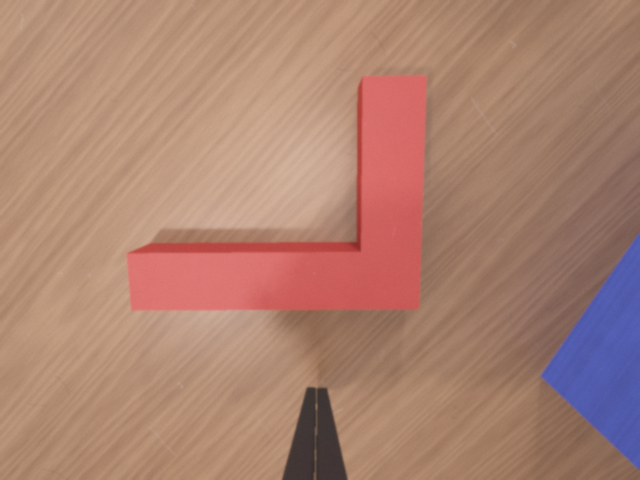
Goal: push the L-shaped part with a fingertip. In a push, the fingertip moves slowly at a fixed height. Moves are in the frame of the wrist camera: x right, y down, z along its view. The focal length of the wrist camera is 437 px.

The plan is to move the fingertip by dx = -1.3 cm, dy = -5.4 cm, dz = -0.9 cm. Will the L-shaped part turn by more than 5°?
Yes.

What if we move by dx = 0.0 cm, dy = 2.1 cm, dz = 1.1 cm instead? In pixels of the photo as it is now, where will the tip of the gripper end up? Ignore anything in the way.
(316, 448)
